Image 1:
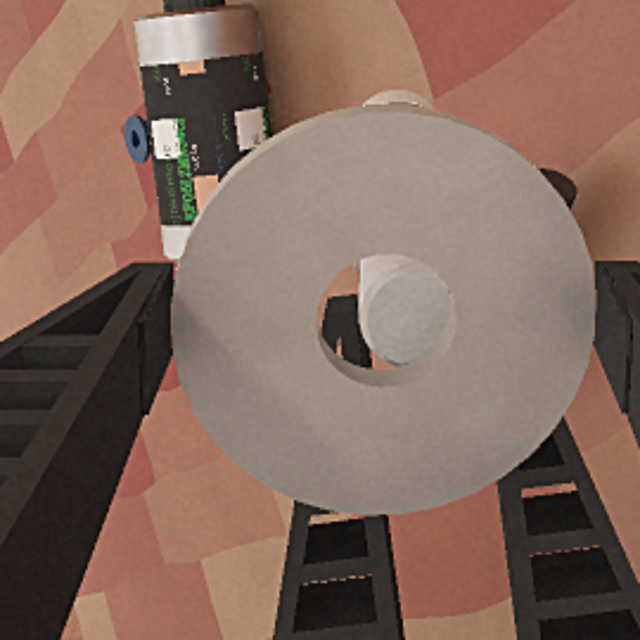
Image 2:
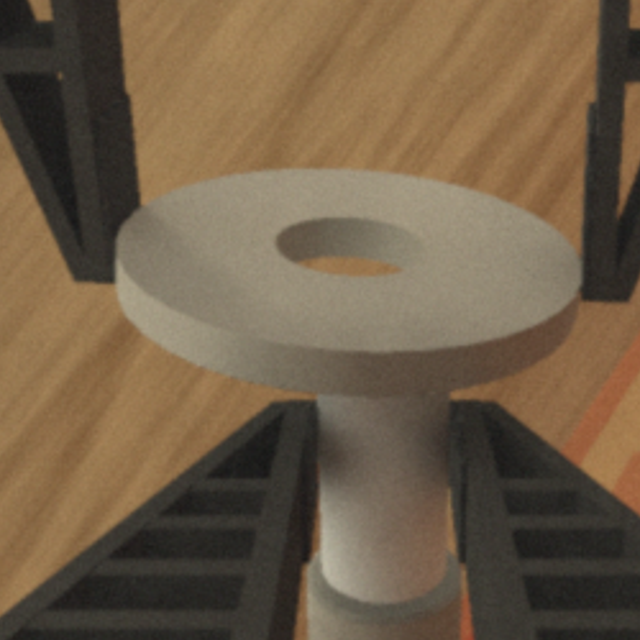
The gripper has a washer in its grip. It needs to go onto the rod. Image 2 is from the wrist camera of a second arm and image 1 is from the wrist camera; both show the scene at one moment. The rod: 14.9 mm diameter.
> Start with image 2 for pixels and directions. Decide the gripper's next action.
Swing the washer's back end 4 degrees left, pivoting on its leading end. Move the washer 4 mm right and 5 mm closer to the camera. Then guide it straight on.
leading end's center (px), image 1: [382, 306]
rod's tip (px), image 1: [417, 319]
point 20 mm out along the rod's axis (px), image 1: [425, 390]
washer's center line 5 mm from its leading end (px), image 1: [386, 321]
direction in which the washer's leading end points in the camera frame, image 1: [-0.08, -0.21, 0.97]
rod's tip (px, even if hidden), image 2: [383, 344]
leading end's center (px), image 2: [348, 286]
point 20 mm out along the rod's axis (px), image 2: [383, 173]
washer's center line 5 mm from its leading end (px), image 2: [351, 245]
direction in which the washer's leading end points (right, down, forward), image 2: [-0.07, 0.92, 0.39]
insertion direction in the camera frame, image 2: [0.00, 0.92, 0.39]
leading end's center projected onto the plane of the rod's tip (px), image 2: [349, 326]
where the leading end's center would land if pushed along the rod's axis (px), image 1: [382, 291]
